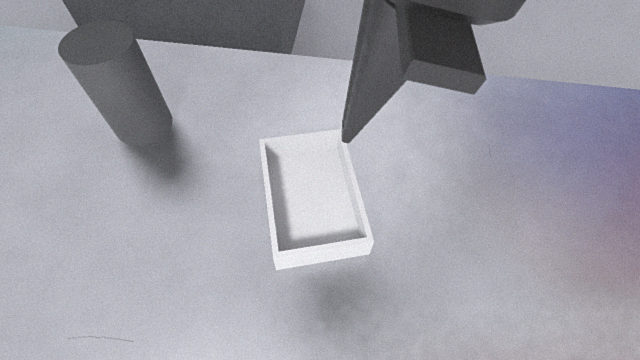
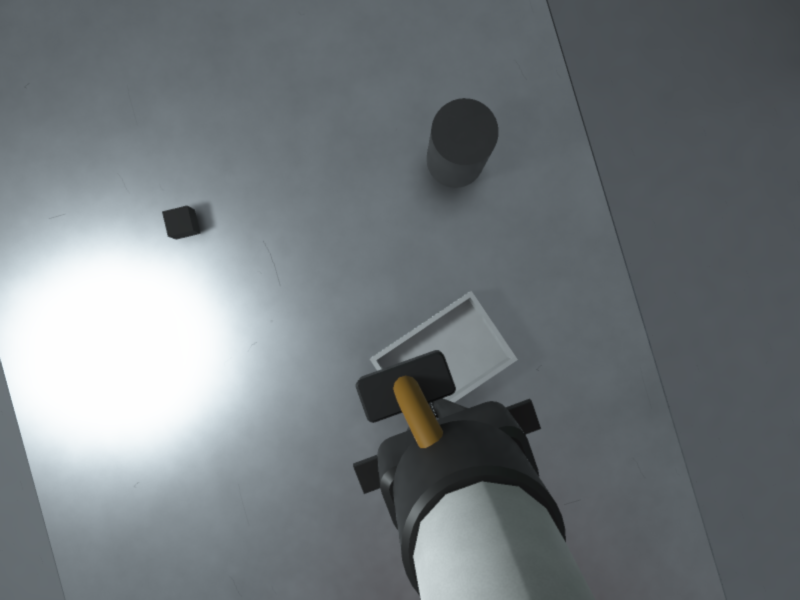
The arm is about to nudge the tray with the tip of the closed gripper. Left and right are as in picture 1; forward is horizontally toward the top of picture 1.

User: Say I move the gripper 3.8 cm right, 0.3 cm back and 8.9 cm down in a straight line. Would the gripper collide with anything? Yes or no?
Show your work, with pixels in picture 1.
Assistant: Path of the gripper's tip: [345, 132] to [388, 215]
Height above the table: 11.8 cm to 3.0 cm
Nothing is in the way.
Answer: No
